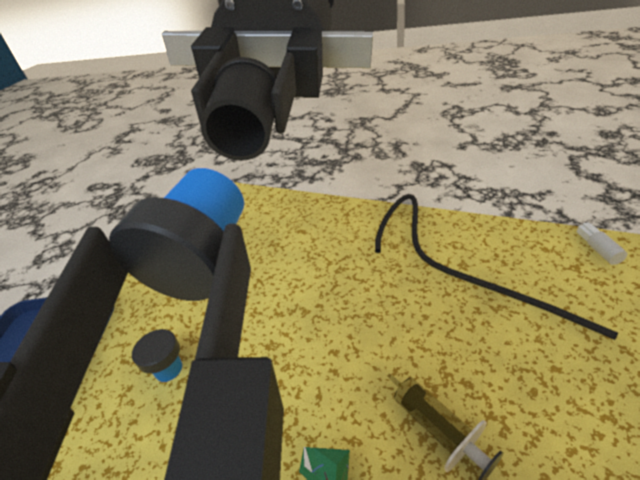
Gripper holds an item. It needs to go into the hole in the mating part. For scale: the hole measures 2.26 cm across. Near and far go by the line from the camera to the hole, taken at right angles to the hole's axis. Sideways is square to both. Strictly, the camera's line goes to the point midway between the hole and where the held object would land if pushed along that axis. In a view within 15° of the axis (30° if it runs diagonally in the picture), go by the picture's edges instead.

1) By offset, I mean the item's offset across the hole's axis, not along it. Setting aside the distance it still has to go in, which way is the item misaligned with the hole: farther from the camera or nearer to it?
Nearer

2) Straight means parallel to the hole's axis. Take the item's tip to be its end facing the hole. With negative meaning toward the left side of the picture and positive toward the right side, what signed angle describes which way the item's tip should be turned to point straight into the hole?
-12°

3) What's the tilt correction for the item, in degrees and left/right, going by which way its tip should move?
12° left

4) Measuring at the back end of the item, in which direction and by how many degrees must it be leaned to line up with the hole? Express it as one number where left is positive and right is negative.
-12°

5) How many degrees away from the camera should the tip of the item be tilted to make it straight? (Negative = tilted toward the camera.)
6°

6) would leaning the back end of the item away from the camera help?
no
